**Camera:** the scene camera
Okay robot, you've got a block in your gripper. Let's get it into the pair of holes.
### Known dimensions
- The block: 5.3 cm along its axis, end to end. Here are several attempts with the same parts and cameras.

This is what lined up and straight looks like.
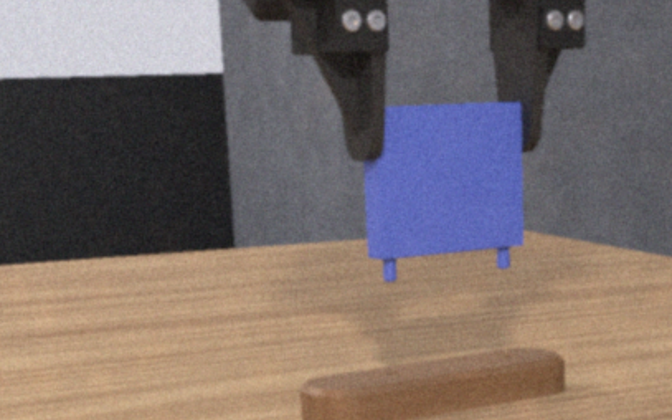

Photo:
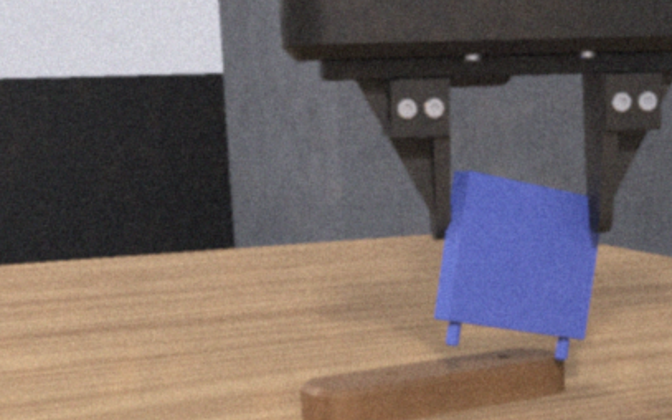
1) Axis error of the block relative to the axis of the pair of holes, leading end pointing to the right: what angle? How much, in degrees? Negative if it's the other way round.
-9.6

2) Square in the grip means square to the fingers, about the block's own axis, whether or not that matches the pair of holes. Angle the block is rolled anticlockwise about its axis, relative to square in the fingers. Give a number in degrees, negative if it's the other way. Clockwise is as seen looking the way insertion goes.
25.5

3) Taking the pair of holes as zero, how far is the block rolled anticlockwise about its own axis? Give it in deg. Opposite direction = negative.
0.7

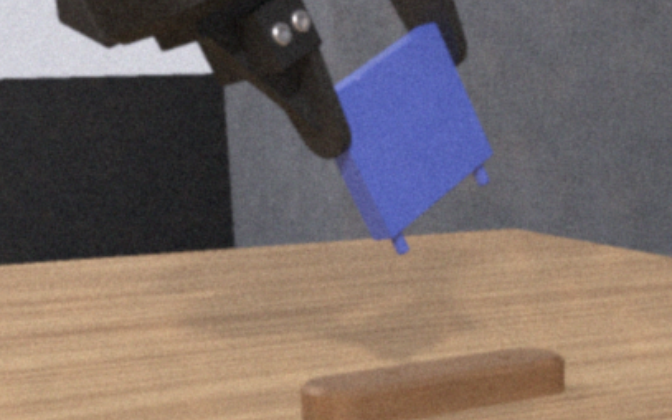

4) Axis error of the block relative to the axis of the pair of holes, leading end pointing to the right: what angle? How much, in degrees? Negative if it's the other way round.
22.5

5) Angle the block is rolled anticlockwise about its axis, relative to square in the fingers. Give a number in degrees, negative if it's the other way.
0.0

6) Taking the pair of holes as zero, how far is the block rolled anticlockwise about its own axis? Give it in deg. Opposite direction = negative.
14.6

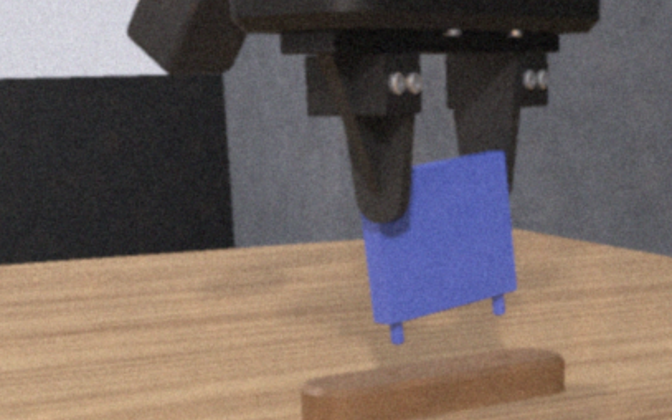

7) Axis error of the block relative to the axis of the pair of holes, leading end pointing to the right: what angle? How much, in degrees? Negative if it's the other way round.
4.3

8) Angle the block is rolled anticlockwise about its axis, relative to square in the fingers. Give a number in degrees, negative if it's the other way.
-15.6

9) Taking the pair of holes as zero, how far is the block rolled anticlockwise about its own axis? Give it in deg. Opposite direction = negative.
7.5

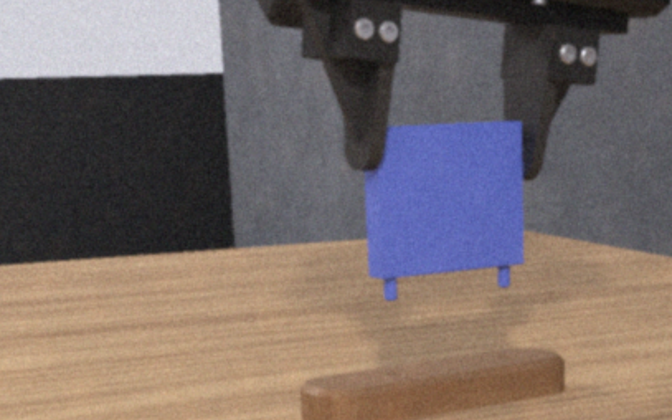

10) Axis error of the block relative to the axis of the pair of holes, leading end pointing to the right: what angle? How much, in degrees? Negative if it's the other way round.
-0.1

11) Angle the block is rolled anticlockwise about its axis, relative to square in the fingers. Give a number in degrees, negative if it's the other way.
-0.1

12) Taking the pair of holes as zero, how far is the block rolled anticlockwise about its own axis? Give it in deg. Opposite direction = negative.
0.0

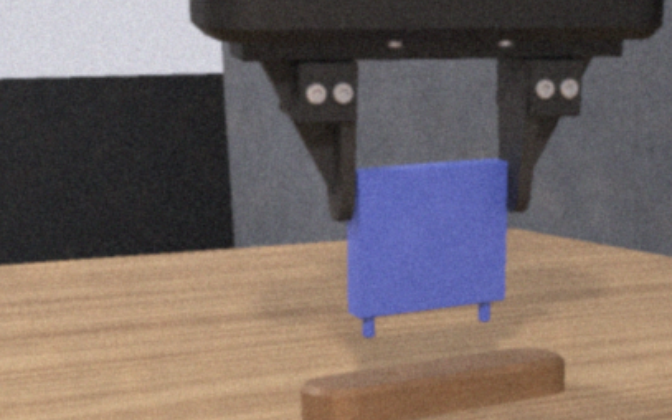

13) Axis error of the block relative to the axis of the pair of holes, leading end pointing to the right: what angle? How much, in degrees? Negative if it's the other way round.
-2.5

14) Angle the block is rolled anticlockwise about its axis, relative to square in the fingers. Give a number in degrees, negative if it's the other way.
11.1

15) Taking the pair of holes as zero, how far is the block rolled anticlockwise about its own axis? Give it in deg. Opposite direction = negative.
-2.7

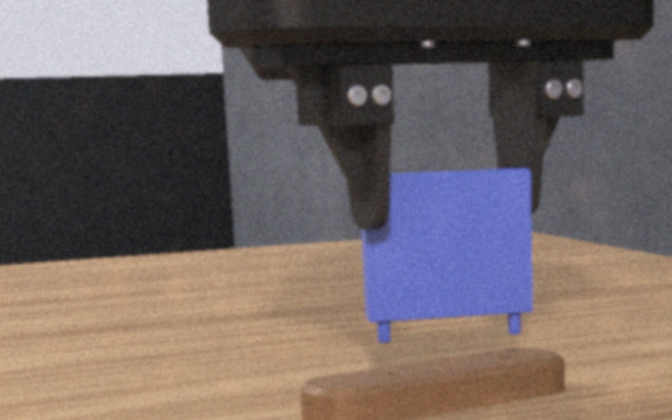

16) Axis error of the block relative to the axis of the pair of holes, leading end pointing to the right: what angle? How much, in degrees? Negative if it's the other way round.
0.1

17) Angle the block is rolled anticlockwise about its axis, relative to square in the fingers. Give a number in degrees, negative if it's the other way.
-20.9

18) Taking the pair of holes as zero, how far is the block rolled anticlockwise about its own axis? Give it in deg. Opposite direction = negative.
-20.9

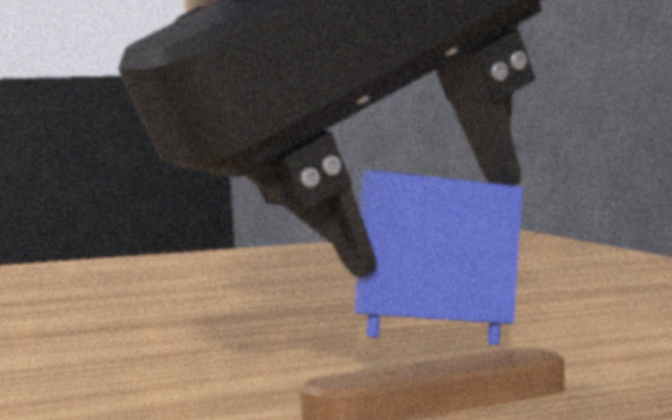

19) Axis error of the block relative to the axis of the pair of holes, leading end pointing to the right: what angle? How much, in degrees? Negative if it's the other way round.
-5.2

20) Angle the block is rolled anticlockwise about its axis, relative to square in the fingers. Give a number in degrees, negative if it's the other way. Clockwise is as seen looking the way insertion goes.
-6.9

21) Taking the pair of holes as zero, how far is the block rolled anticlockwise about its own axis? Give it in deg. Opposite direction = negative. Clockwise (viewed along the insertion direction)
-10.1
